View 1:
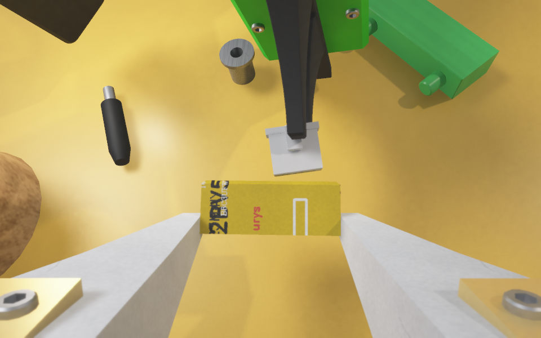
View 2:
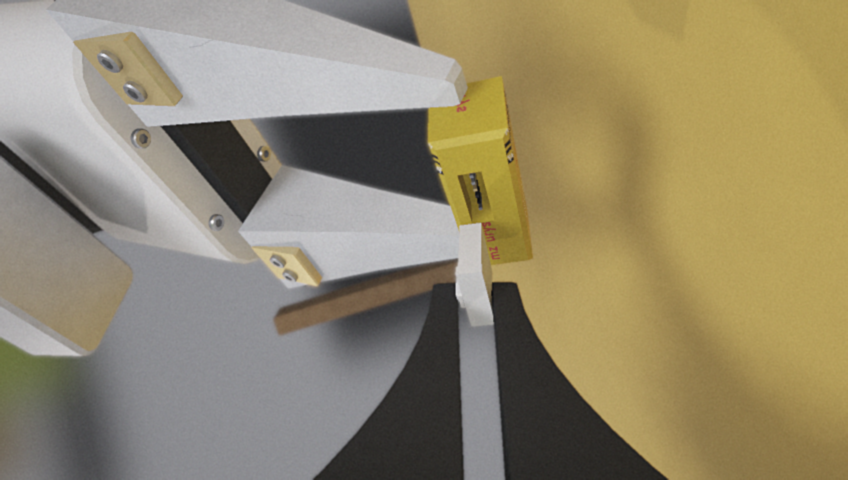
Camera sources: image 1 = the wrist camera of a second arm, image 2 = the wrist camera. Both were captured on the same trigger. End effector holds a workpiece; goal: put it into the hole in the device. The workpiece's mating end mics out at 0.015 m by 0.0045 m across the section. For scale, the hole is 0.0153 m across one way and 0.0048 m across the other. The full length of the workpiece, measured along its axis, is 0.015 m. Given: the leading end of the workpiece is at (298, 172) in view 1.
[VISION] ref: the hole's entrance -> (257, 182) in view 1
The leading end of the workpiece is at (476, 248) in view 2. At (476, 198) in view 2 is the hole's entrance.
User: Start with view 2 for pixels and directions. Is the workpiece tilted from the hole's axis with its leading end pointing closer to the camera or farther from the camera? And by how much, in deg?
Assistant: 8 deg farther
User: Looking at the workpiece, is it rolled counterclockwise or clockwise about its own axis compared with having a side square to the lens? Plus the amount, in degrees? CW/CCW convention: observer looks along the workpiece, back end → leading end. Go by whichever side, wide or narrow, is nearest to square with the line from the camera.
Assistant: 10 deg counterclockwise
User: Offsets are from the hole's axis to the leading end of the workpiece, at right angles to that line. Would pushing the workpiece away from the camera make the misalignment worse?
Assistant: Yes
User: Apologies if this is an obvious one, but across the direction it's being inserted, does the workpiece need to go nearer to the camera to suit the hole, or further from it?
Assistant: nearer
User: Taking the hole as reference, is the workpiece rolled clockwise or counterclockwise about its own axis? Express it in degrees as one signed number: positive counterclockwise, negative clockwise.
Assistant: -1
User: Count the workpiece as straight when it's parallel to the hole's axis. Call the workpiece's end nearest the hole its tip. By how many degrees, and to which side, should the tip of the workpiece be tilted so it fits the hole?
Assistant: 2° to the left
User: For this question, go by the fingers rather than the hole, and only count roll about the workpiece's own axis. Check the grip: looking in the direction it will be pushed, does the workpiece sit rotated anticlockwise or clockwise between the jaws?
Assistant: It sits rotated anticlockwise between the jaws.
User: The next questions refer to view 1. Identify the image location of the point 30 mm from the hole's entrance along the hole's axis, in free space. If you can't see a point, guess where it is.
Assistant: (259, 90)
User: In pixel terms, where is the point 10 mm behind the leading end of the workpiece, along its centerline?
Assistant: (293, 141)
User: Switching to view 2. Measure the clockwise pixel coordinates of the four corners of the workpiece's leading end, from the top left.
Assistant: (459, 224), (481, 222), (492, 270), (472, 272)
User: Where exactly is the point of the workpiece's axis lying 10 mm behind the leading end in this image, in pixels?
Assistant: (476, 283)
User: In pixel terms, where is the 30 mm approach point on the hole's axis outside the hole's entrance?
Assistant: (483, 330)
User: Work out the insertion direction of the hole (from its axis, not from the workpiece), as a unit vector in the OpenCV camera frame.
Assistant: [0.01, -0.79, 0.61]
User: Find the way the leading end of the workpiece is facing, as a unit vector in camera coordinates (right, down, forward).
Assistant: [0.07, -0.70, 0.71]
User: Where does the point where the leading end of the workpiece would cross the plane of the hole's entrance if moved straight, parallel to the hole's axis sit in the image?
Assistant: (476, 237)
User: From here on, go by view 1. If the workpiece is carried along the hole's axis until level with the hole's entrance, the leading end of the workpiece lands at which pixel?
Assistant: (298, 182)
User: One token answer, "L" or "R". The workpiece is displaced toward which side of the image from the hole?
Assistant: R
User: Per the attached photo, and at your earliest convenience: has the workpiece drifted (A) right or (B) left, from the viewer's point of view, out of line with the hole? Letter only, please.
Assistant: A
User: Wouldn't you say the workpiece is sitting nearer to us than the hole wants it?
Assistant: Yes
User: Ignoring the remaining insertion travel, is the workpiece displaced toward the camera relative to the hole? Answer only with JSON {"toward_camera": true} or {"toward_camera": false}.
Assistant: {"toward_camera": true}
